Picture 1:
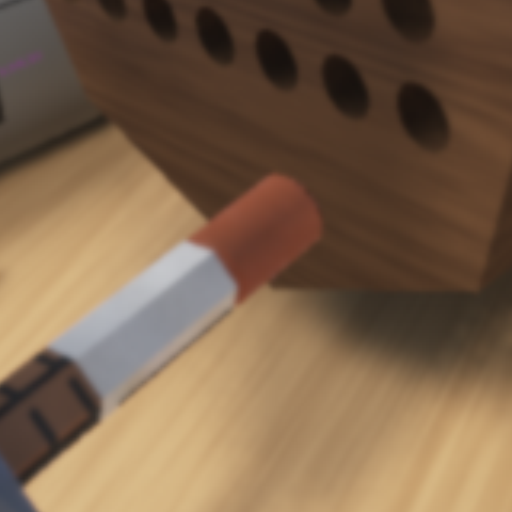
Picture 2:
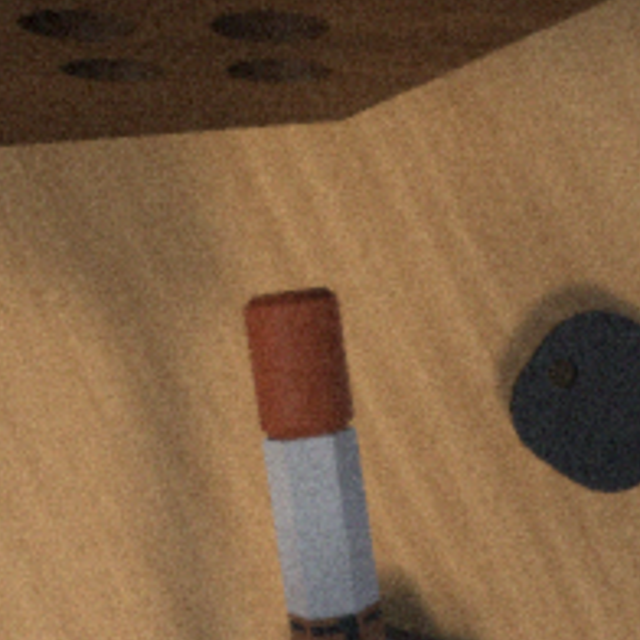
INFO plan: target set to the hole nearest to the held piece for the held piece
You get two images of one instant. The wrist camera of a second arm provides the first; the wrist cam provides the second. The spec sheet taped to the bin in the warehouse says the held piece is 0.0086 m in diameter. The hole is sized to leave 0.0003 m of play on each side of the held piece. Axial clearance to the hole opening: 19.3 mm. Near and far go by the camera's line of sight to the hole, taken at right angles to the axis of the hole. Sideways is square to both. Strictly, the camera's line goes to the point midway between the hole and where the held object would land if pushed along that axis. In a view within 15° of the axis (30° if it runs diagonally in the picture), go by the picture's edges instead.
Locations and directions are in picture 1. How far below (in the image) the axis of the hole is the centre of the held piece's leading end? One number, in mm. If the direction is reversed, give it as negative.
2
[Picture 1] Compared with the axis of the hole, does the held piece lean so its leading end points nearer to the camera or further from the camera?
Further
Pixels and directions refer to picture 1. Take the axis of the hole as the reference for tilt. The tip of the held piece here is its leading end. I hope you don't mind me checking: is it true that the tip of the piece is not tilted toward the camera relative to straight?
Yes
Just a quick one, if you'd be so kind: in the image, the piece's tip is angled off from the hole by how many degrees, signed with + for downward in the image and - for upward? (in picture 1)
-8°
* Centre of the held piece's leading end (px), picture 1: (298, 203)
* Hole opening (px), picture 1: (422, 117)
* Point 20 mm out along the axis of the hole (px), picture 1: (286, 194)
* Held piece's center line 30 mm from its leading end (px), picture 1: (64, 391)
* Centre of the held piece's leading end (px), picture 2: (288, 291)
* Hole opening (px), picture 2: (278, 71)
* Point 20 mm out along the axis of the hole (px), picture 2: (278, 298)
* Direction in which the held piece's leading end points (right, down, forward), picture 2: [-0.14, -0.99, -0.10]
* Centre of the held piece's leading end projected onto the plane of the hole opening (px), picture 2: (288, 74)
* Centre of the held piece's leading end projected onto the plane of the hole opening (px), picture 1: (428, 128)
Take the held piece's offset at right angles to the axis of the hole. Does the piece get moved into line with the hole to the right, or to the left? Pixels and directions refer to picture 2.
left
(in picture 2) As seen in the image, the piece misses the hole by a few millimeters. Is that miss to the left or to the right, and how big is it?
To the right, 1 mm
